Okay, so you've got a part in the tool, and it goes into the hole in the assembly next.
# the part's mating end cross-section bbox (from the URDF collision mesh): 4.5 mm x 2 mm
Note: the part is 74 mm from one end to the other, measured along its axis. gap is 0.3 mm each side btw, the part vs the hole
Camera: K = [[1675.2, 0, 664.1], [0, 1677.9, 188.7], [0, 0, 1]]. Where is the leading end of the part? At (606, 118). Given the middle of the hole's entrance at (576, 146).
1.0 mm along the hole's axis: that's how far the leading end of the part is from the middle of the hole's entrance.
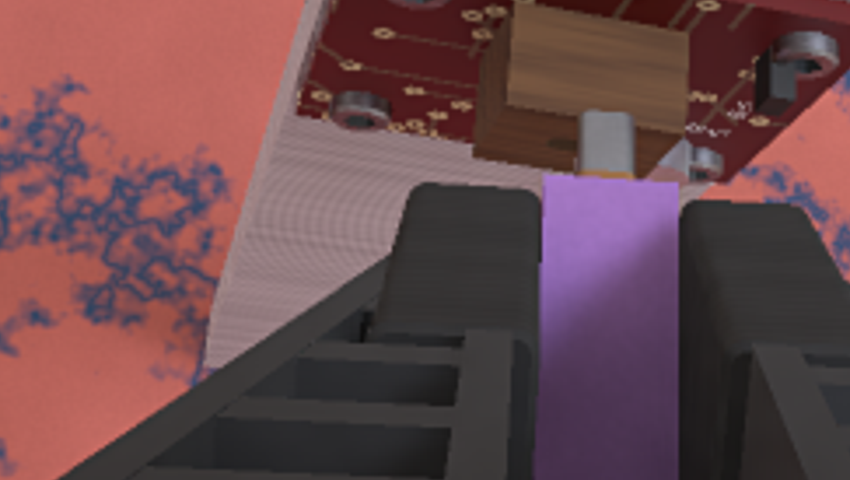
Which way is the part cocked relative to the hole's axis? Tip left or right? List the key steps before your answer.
Tip at (606, 118)
20 mm back along its center line: (602, 354)
If it were straight, that would be at (592, 367)
The difference has a component of 8.5 px right
At about 13.69 px/mm, that's 8.5 / 13.69 = 0.6 mm
Its tail end leans asin(0.6 / 20) = 2° that way, so its tip points left
Answer: left
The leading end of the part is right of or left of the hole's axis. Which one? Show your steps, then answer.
Tip at (606, 118), hole at (576, 146)
Gap along the axis ≈ 1.0 mm
Pushed straight in, it lands at (607, 106)
Its miss has a component of 28.4 px right
Scale that way ≈ 12.39 px/mm
Offset = 28.4 / 12.39 = 2.3 mm
Answer: right
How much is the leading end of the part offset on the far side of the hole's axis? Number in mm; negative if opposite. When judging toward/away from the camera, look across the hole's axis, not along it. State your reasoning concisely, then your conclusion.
Tip at (606, 118), hole at (576, 146)
Gap along the axis ≈ 1.0 mm
Pushed straight in, it lands at (607, 106)
Its miss has a component of 42.5 px toward the camera
Scale that way ≈ 4.78 px/mm
Offset = 42.5 / 4.78 = 8.9 mm
Answer: -8.9
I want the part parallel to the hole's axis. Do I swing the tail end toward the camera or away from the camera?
away
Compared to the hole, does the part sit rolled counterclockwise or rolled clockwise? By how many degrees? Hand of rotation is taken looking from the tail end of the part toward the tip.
Unclear from this view: somewhere between 7° counterclockwise and 35° counterclockwise. I'd look again from closer, or from another side.
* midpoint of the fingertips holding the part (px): (602, 315)
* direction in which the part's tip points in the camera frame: [0.00, -0.87, 0.49]
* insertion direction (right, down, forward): [0.04, -0.93, 0.35]
